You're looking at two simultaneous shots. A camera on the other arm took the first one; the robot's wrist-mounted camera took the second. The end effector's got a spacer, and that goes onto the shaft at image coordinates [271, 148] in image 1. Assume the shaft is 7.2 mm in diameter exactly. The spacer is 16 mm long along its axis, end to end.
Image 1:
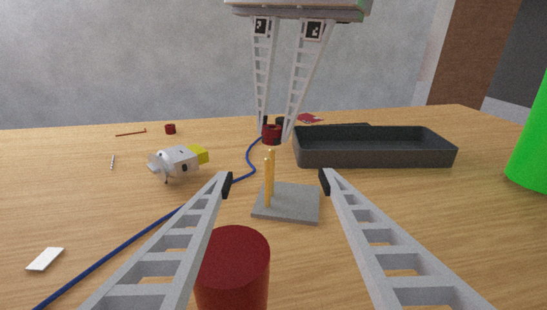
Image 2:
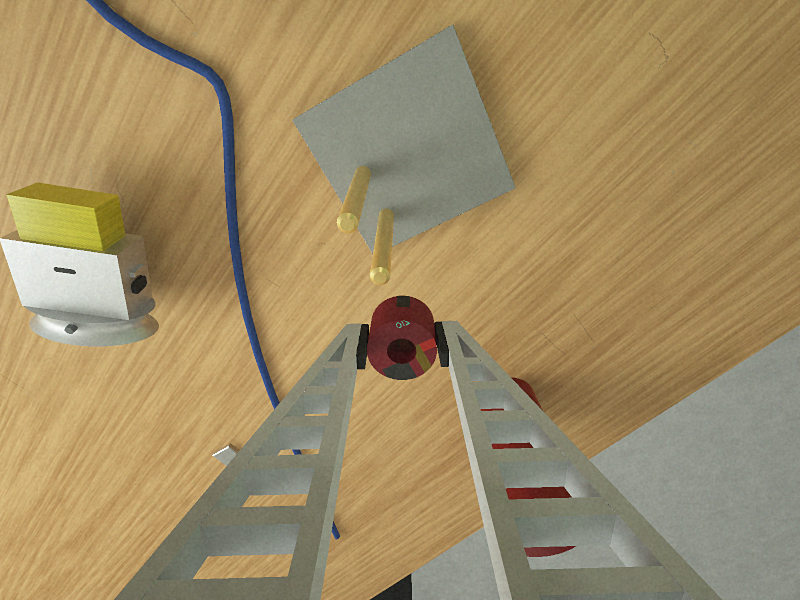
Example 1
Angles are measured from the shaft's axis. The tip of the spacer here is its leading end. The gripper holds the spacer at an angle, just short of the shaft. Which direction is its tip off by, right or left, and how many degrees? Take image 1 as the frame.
Left, 3 degrees

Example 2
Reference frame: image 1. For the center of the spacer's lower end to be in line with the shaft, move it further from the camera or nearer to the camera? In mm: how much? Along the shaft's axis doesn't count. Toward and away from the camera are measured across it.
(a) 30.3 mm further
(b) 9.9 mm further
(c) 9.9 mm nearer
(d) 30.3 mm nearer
a

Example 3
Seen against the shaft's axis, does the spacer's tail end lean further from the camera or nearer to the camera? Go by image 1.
further

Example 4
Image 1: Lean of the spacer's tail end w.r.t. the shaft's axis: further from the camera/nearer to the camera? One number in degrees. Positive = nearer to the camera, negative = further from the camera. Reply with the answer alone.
-4
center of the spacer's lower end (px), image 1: [271, 142]
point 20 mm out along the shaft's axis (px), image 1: [272, 132]
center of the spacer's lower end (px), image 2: [402, 323]
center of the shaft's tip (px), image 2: [347, 224]
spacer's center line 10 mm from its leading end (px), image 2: [402, 340]
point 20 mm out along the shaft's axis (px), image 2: [339, 250]
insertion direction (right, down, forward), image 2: [0.01, -0.52, 0.86]
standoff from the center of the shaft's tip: 21.3 mm
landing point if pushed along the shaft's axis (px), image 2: [402, 289]
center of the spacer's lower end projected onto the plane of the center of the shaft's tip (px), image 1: [271, 161]

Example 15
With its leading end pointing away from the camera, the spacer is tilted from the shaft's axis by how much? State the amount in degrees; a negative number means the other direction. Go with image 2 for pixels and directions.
5
